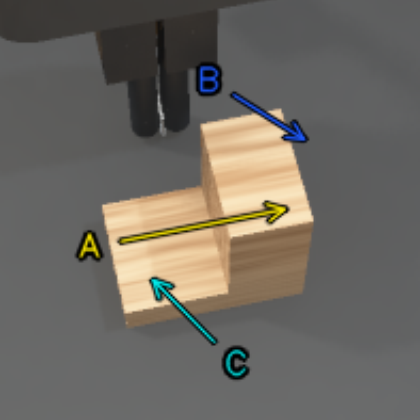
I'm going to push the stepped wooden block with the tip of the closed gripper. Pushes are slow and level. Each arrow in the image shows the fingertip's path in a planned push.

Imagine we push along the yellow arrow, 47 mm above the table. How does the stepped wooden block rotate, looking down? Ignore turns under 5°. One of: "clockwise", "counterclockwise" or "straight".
counterclockwise

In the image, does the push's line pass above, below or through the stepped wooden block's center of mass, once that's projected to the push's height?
Below it

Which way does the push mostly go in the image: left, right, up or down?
right
